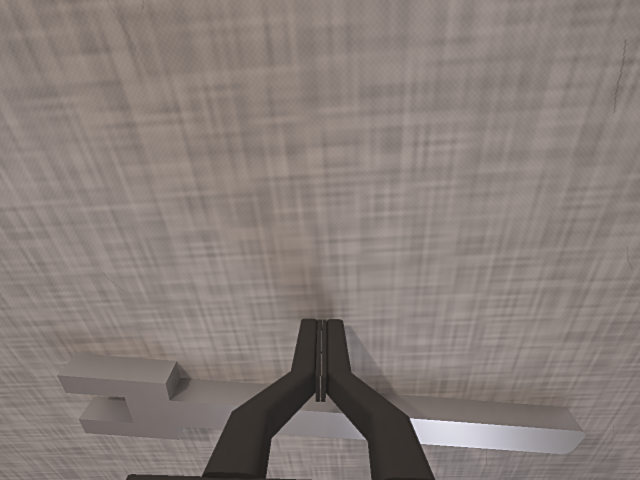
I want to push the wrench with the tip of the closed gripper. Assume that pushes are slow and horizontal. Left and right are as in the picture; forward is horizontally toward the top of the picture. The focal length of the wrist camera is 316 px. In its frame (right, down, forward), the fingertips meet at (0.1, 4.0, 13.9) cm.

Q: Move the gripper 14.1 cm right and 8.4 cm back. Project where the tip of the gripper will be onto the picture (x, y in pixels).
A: (572, 443)

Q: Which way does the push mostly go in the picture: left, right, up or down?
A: right

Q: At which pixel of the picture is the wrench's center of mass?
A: (307, 411)

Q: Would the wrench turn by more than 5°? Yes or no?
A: Yes

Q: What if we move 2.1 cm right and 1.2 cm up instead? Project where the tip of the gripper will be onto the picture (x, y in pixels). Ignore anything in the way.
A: (372, 354)

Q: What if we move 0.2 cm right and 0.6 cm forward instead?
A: (327, 321)
